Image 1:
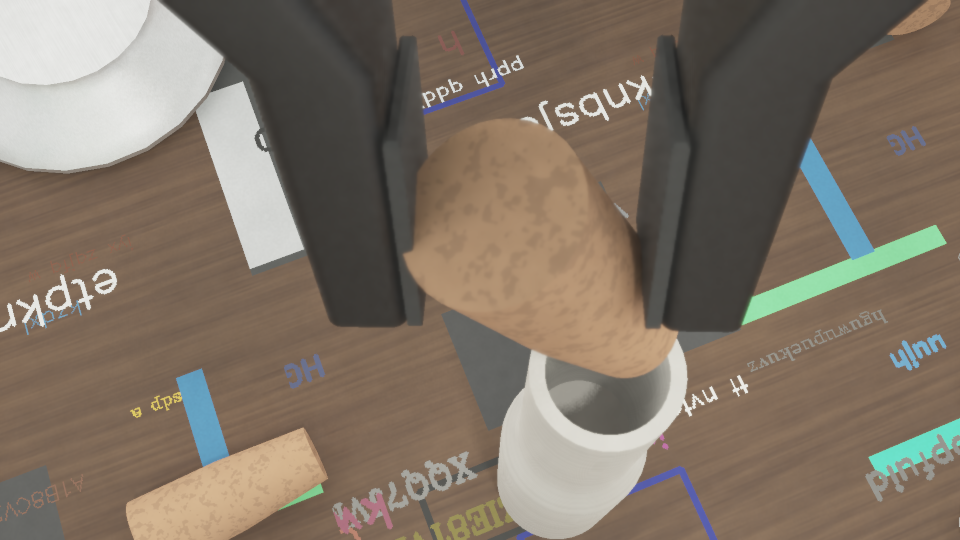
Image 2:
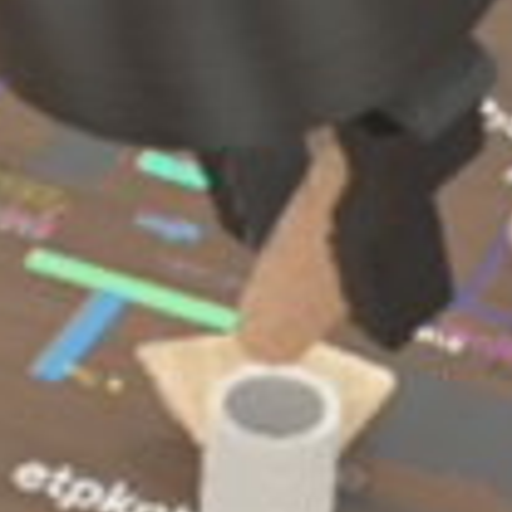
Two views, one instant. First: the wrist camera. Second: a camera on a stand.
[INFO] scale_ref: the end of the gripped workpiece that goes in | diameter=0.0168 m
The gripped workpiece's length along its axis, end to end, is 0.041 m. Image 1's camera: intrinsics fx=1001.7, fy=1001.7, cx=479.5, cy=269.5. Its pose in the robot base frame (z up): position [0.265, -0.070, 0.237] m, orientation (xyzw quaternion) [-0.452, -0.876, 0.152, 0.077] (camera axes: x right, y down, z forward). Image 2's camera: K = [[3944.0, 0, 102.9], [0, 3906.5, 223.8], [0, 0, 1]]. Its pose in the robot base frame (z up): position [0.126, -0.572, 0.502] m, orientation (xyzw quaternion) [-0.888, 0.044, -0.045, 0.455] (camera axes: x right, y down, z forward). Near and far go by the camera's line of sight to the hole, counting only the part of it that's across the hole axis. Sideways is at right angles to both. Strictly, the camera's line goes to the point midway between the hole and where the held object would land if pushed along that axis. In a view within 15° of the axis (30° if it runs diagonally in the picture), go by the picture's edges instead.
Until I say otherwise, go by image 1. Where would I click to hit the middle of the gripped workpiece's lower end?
(626, 325)
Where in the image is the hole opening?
(607, 372)
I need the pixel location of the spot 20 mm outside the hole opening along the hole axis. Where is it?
(627, 331)
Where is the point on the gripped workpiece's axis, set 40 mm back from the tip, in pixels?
(495, 216)
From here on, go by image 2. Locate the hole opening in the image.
(274, 405)
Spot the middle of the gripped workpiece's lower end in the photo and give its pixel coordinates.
(269, 335)
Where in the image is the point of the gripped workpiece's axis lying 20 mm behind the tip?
(314, 266)
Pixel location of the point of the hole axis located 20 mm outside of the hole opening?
(282, 308)
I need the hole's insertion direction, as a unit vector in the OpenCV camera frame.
[-0.04, 0.81, 0.58]
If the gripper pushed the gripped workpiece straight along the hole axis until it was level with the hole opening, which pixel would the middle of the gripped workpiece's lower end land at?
(263, 408)
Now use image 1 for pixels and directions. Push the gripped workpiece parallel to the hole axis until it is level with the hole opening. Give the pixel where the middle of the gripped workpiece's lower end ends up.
(611, 357)
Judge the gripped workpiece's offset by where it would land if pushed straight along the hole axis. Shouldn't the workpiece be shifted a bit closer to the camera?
Yes
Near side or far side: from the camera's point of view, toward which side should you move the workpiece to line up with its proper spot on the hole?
Near side
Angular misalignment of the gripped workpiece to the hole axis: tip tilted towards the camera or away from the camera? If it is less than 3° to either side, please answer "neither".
Away
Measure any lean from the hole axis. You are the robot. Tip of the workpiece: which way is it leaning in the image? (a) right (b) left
a
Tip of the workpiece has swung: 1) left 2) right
2
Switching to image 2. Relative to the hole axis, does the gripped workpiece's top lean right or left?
Right
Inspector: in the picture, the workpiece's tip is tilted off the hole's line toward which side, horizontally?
Left
